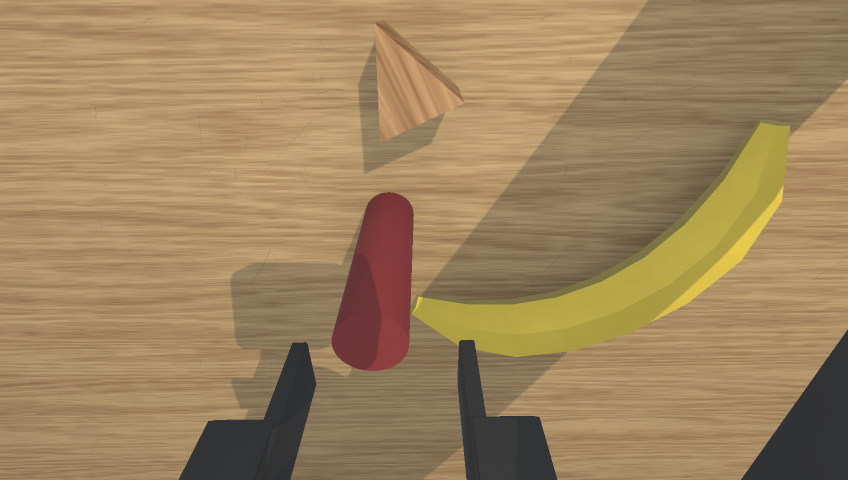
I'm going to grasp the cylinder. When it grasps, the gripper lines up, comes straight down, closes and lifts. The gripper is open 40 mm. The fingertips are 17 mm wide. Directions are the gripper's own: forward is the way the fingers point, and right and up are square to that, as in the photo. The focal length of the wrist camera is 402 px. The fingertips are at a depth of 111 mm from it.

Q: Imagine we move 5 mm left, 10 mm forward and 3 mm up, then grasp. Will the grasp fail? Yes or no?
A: Yes

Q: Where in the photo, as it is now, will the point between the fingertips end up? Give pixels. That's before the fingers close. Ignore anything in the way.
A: (369, 327)
